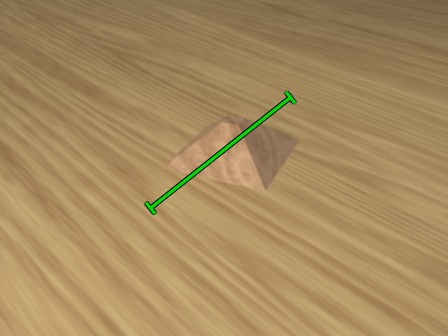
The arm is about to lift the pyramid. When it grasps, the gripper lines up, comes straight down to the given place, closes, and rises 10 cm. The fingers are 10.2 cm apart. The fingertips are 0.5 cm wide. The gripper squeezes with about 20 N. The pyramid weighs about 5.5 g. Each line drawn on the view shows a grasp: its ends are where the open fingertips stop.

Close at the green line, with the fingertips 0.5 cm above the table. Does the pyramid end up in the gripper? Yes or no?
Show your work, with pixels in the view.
Open fingertips: (150, 208) and (290, 97)
Way in: clear.
The fingers overlap it by 0.9 cm from their tips.
They meet a corner or a slope.
That's too steep for friction to hold.
Answer: No
